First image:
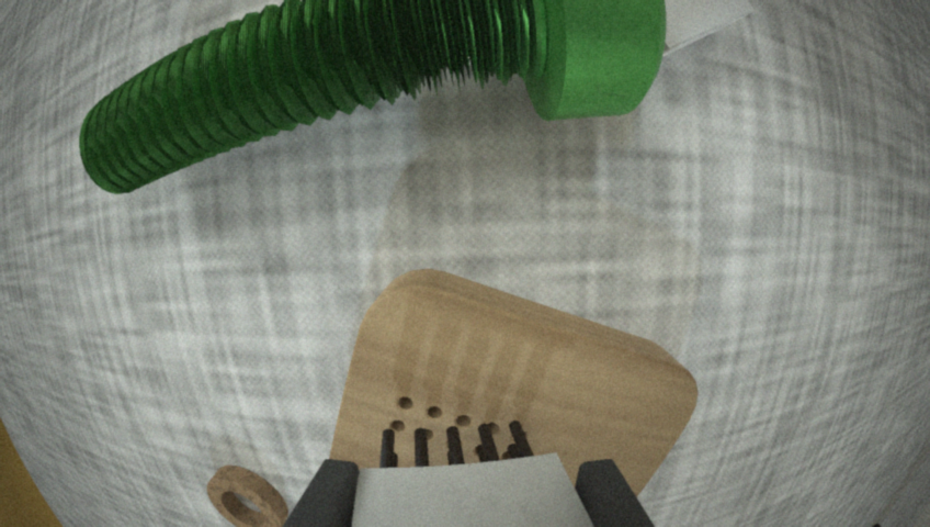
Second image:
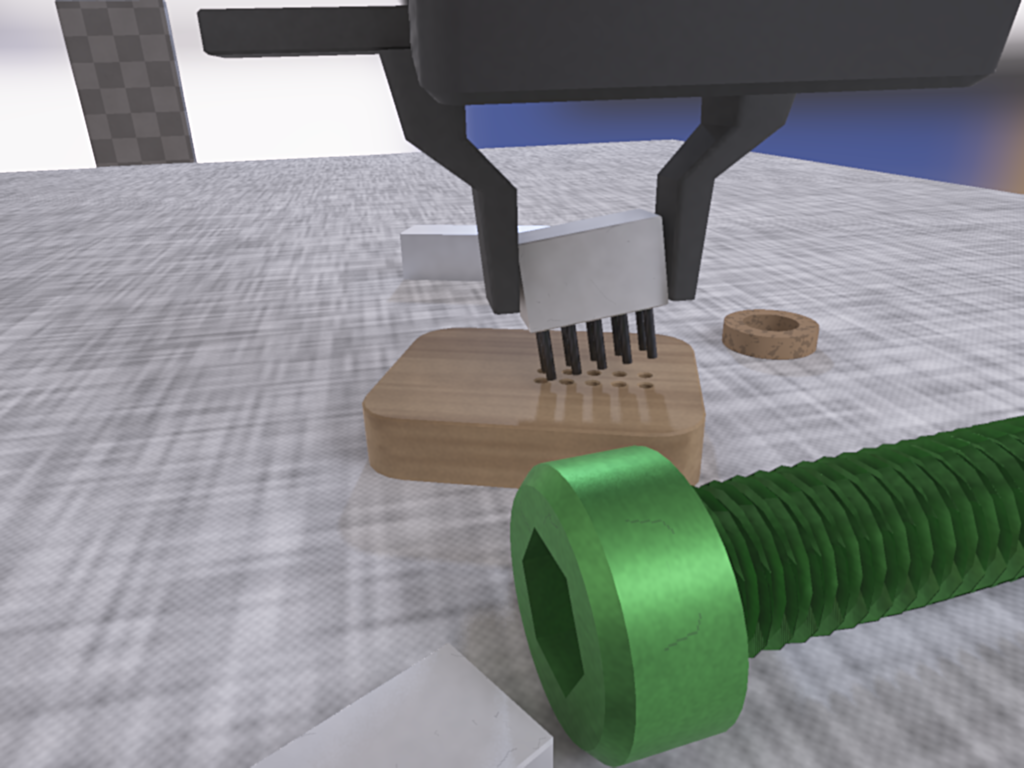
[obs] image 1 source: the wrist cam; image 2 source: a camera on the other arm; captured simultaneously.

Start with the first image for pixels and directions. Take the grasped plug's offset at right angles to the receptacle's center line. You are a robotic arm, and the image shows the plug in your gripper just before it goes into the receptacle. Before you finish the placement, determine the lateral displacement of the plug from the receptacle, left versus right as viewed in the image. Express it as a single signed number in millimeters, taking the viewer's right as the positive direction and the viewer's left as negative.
-0.9 mm
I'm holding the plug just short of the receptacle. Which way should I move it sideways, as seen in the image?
Right.
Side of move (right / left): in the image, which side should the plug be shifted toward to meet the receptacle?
Right
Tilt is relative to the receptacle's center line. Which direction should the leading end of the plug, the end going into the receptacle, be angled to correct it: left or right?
right
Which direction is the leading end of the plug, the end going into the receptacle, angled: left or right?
left
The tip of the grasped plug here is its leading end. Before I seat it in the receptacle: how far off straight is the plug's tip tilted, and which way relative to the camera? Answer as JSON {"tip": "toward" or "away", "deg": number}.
{"tip": "toward", "deg": 2}
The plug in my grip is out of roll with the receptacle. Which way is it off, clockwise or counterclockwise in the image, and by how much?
Counterclockwise, by 19°.
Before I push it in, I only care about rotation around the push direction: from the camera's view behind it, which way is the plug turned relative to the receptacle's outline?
Counterclockwise
